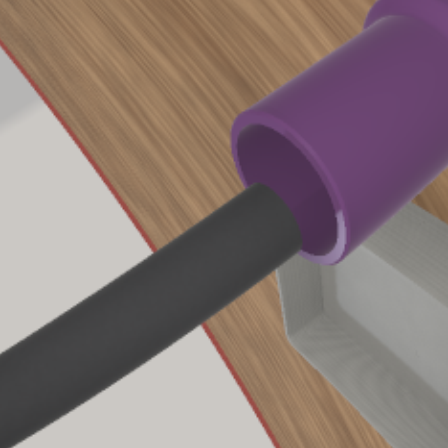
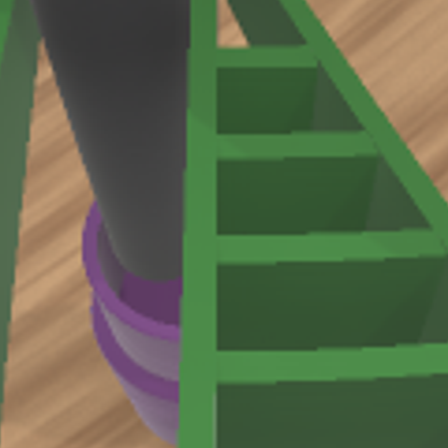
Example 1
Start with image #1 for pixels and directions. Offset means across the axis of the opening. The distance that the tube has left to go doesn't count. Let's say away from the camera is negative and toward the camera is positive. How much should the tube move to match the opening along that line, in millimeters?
+1.7 mm

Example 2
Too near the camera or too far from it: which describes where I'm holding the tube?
Too far from it.

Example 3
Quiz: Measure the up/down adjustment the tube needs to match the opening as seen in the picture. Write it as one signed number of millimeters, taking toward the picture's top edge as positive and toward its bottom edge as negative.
+2.0 mm

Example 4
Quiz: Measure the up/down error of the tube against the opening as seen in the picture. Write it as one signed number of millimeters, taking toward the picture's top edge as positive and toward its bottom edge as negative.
-2.0 mm

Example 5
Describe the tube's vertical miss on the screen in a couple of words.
Too far down
